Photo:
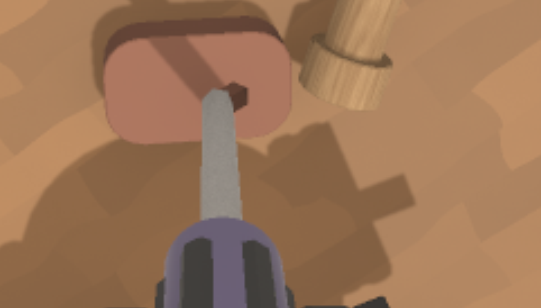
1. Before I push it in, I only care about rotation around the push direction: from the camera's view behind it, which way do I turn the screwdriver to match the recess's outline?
Clockwise

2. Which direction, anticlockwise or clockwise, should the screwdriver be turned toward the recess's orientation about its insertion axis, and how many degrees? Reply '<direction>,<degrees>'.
clockwise,18

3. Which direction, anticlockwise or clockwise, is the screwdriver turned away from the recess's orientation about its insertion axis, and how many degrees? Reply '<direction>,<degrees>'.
anticlockwise,18

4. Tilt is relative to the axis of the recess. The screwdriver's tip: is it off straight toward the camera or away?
Away, by 4°.

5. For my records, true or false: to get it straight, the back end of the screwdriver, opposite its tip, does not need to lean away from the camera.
False

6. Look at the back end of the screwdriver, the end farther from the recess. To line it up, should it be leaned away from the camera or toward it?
Away

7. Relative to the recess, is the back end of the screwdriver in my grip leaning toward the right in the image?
No

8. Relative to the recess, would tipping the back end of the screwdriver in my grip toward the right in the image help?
Yes

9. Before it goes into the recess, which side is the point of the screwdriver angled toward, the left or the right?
It's angled toward the right.

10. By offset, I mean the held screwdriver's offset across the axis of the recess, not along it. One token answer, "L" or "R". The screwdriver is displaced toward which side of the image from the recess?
L

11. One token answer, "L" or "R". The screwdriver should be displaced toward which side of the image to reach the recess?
R

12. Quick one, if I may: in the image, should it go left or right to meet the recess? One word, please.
right
